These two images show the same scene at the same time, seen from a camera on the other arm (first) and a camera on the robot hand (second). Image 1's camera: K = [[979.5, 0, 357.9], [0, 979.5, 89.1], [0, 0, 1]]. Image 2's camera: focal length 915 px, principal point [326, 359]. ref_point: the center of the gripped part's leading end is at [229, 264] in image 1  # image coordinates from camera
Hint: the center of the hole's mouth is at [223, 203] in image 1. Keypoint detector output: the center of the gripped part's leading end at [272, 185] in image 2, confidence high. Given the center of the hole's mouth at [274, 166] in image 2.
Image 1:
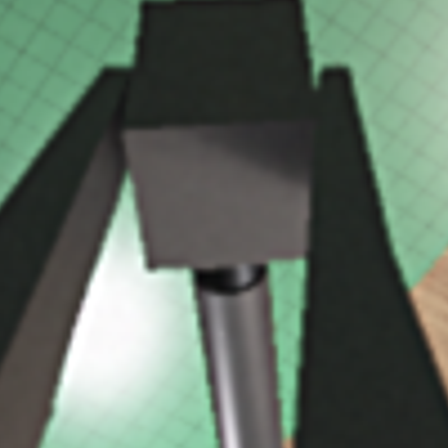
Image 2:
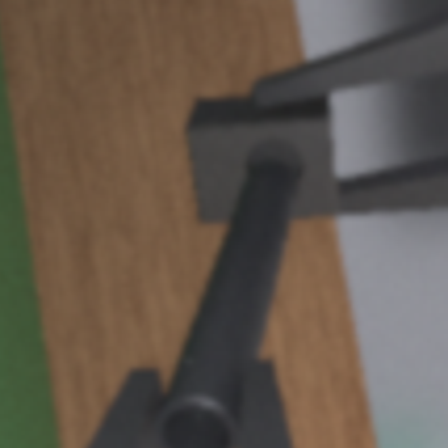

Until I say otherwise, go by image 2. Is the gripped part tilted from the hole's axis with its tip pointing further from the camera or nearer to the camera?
Nearer

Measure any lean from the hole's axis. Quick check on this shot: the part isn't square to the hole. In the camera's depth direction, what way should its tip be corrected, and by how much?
Away from the camera, 2°

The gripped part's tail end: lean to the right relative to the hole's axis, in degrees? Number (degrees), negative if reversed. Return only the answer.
-4

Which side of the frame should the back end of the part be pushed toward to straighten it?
Right
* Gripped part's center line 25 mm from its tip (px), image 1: [238, 340]
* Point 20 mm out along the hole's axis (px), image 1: [230, 276]
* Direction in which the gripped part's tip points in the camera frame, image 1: [0.00, -0.79, -0.62]
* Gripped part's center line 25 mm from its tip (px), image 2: [261, 219]
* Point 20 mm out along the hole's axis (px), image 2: [271, 189]
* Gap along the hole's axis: 16.8 mm
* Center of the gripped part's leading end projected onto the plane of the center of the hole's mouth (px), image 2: [274, 166]
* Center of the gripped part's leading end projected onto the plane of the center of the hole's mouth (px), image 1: [223, 202]
